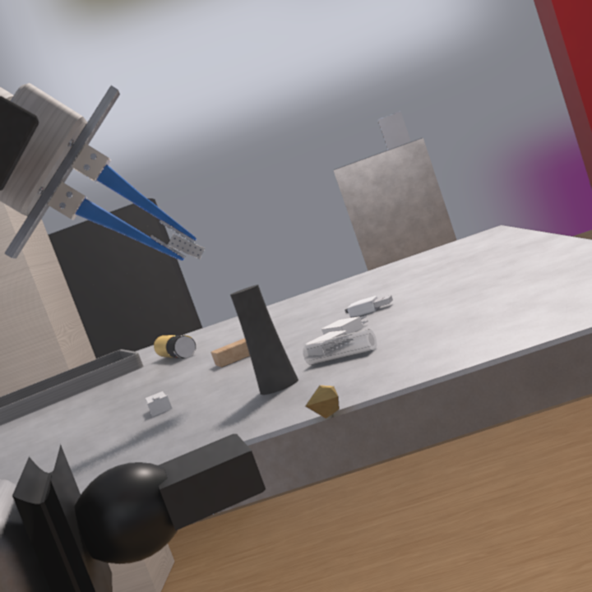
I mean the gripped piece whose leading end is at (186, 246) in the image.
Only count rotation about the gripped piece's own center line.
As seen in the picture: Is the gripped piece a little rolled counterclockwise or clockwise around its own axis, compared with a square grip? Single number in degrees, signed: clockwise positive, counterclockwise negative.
-7.8

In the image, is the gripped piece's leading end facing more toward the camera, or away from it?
toward
